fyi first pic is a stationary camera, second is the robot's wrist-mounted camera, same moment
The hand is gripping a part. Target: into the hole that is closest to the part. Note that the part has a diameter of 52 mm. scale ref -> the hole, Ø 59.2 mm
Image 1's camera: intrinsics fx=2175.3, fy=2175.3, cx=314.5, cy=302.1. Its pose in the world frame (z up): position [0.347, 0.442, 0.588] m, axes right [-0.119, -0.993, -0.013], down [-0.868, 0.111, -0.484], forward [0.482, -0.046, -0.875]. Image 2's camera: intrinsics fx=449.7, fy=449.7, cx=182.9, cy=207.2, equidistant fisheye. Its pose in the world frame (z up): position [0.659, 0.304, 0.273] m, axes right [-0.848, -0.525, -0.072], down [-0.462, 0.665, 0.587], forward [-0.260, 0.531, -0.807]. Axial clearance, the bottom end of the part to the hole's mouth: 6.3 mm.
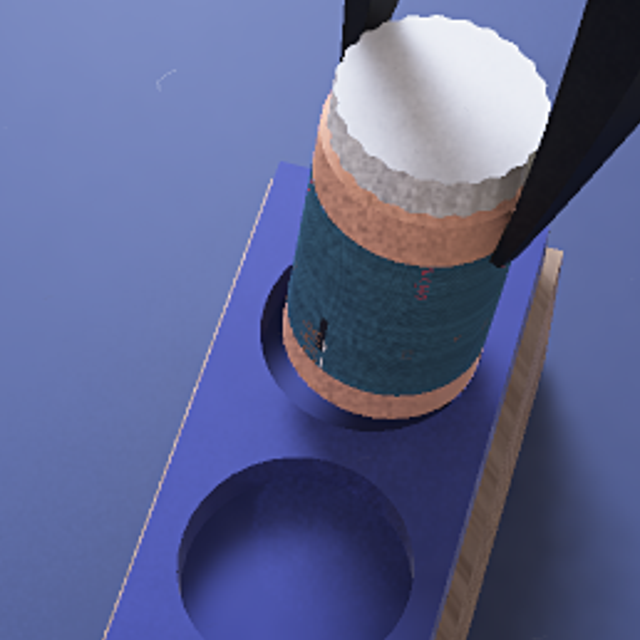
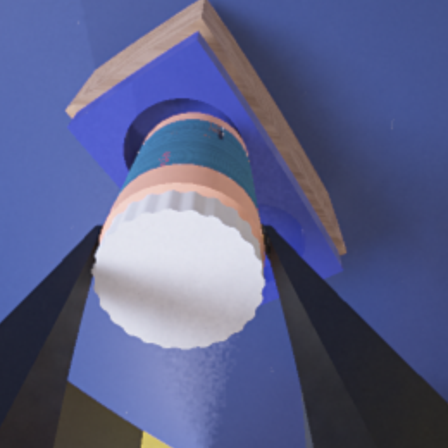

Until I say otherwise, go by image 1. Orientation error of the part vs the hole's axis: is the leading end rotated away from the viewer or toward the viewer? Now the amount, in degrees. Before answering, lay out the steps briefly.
If it were straight, the part would be seen about 28° from end-on
It's seen about 35° from end-on
Its rear end leans 35 - 28 = 7° away from the viewer, so its leading end points toward the viewer
Answer: toward, 7 deg
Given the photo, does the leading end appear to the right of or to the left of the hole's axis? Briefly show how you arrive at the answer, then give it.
Leading end at [381, 337], hole at [372, 330]
Gap along the axis ≈ 6.3 mm
Pushed straight in, it lands at [380, 348]
Its miss has a component of 8.9 px to the right
Scale that way ≈ 3.8 px/mm
Offset = 8.9 / 3.8 = 2.3 mm
Answer: right
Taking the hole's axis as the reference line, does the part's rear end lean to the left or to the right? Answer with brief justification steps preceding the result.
Leading end at [381, 337]
50 mm back along its center line: [410, 222]
If it were straight, that would be at [383, 239]
The difference has a component of 26.6 px to the right
At about 4.16 px/mm, that's 26.6 / 4.16 = 6.4 mm
Its rear end leans asin(6.4 / 50) = 7° that way, so its leading end points to the left
Answer: right
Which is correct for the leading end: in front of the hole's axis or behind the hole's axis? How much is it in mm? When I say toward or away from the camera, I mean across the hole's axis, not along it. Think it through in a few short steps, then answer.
Image 1: leading end at [381, 337], hole at [372, 330]
Image 2: leading end at [194, 164], hole at [183, 154]
Let g be the gap along the axis, d the offset away from image 1's camera, and s the offset to the right in image 1
s ≈ 2.3 mm
In image 1 it looks -1.9 mm out along the axis: 0.47 g + 0.88 d = -1.9
In image 2 it looks 4.0 mm out along the axis: 0.49 g - 0.48 d - 0.73 s = 4.0
Solving: g = 6.2 mm, d = -5.5 mm
Answer: in front, 5.5 mm
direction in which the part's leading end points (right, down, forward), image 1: [-0.12, 0.57, 0.81]
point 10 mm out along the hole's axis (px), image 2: [181, 165]
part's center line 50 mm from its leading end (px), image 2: [187, 212]
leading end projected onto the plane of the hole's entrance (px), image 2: [194, 158]
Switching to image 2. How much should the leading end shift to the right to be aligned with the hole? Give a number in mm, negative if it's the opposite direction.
-5.8
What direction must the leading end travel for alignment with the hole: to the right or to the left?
left
